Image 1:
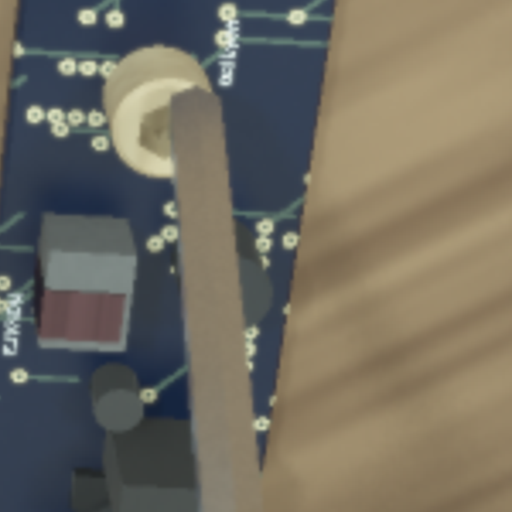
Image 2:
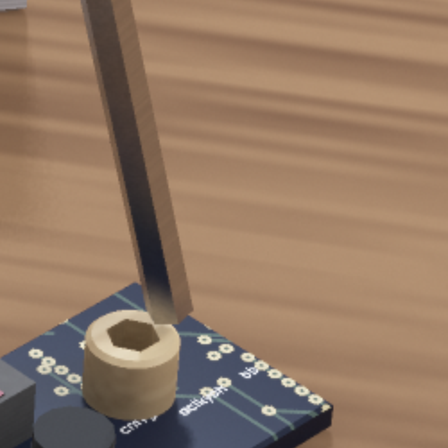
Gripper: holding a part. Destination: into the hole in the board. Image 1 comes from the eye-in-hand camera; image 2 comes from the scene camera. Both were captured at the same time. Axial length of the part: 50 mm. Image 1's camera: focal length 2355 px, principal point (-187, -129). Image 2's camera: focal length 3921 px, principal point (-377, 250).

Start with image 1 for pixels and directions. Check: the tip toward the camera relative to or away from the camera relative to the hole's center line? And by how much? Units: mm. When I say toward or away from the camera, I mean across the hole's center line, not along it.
2.0 mm toward

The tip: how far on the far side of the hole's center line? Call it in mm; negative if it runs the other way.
-2.0

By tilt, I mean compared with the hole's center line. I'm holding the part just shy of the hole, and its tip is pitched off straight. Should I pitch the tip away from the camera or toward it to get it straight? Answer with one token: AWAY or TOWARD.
AWAY

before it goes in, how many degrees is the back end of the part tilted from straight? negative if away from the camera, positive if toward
-11.6°

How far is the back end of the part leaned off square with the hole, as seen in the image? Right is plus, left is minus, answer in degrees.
-8.7°
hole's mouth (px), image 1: (167, 131)
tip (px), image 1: (193, 105)
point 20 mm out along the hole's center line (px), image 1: (220, 297)
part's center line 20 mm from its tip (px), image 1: (215, 341)
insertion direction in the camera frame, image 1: [0.00, -0.35, 0.94]
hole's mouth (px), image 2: (133, 335)
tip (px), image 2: (170, 311)
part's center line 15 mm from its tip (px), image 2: (138, 160)
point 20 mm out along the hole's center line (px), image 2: (151, 106)
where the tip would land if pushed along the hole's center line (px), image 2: (168, 327)
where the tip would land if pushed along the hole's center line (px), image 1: (190, 94)

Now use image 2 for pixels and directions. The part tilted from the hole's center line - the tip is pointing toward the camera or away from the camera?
away
